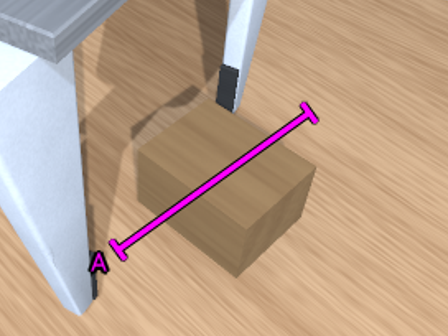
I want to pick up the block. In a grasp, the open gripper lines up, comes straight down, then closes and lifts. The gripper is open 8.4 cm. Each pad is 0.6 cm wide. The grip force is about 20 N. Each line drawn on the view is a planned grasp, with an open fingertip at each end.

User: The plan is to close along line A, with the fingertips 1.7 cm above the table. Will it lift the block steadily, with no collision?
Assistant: Yes.
